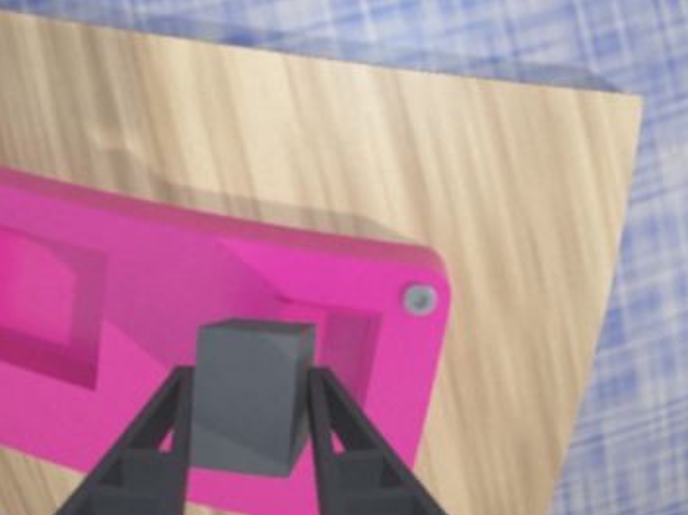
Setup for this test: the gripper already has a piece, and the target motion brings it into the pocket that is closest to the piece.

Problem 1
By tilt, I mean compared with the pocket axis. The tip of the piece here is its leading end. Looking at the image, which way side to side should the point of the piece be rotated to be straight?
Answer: Left
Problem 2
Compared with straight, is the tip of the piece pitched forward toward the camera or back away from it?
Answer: The tip is pitched back away from the camera.
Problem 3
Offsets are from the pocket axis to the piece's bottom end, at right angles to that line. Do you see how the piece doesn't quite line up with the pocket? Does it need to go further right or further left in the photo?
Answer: It needs to go further right.
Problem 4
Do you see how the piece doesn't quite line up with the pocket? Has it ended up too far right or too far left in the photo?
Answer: It's ended up too far left.
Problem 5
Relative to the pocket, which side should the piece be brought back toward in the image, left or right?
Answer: Right
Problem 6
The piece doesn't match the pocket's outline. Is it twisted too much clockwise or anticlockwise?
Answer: anticlockwise
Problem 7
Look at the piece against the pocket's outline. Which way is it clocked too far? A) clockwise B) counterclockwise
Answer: B
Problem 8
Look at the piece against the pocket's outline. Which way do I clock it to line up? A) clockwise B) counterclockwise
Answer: A
